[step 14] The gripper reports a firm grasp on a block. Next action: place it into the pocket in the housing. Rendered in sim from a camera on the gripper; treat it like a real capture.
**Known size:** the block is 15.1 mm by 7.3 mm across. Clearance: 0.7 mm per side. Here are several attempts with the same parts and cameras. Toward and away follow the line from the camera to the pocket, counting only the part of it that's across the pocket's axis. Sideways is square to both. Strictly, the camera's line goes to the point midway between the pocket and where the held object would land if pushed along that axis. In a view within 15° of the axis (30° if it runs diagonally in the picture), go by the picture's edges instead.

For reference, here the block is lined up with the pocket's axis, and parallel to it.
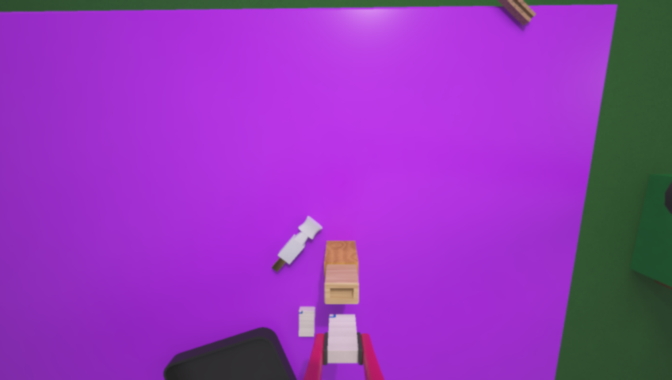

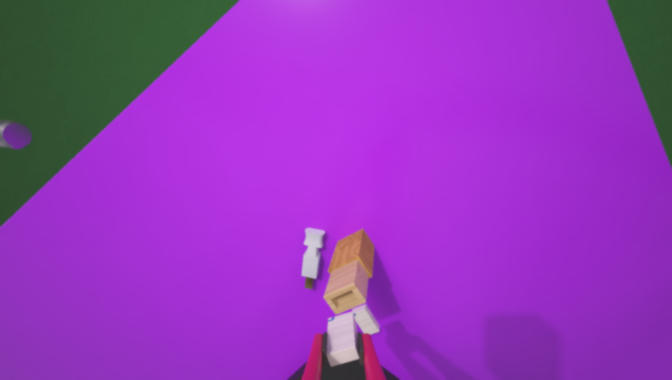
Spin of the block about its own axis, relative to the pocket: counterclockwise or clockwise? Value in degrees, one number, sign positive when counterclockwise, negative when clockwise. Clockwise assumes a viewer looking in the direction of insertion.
-14

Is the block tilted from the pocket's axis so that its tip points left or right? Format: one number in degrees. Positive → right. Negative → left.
-8
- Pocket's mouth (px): [344, 299]

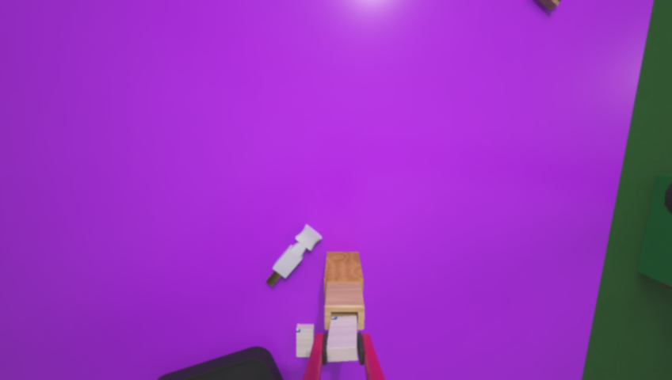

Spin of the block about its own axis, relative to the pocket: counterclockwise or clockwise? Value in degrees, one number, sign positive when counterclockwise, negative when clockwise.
6

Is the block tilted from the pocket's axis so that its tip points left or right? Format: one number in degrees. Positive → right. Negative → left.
3
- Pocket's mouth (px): [344, 318]

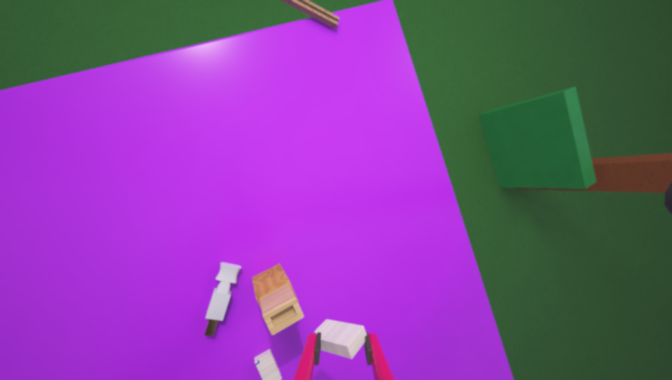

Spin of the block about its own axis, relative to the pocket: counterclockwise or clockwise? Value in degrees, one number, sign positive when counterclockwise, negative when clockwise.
-2

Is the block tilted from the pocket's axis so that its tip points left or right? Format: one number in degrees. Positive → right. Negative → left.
-29
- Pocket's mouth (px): [284, 316]

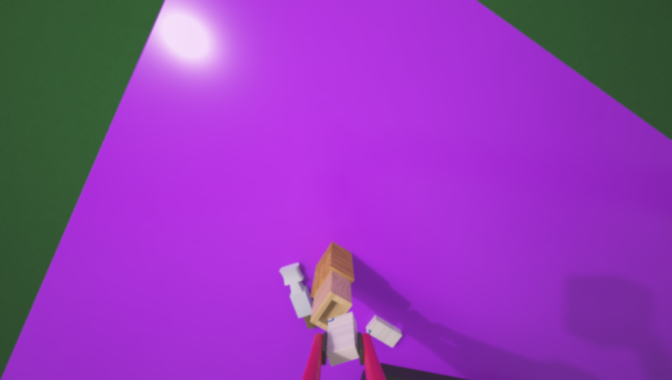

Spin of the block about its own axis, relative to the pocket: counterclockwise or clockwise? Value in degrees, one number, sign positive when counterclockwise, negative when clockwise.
-38

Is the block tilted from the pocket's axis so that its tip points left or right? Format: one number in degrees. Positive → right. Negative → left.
0
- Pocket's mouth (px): [331, 313]

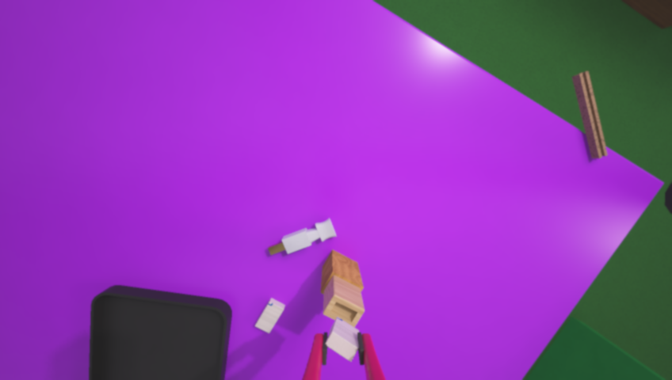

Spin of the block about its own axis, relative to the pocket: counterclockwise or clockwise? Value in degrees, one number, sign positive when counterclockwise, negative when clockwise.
-1

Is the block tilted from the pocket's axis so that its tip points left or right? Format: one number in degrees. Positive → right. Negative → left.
5
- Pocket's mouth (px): [343, 312]

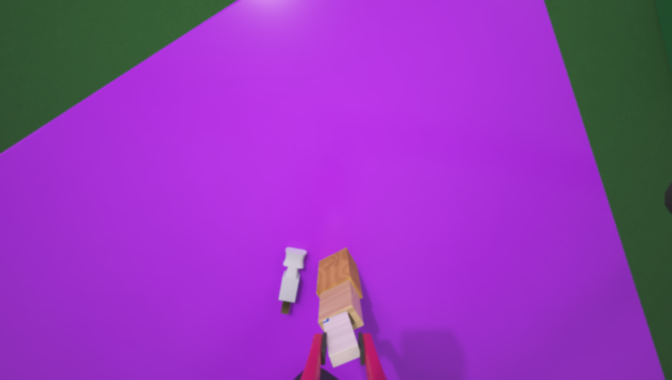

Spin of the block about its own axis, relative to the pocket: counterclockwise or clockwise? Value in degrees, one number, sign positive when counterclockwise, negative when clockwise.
-11

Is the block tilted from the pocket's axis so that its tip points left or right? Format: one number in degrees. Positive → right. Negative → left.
-8
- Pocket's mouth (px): [340, 323]

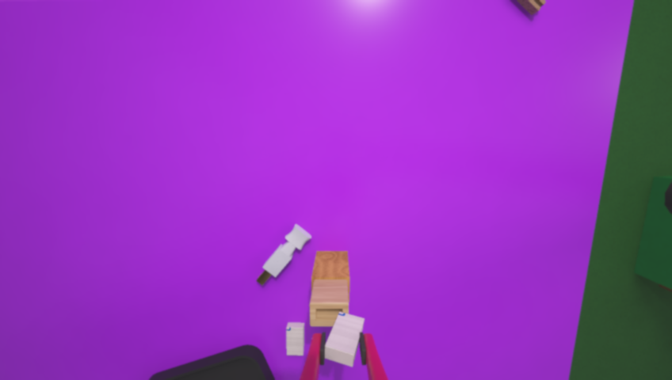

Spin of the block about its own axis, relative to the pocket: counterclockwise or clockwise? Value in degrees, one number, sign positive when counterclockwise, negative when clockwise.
-7

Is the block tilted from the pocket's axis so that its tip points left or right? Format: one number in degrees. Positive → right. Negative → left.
15
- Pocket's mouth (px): [329, 315]
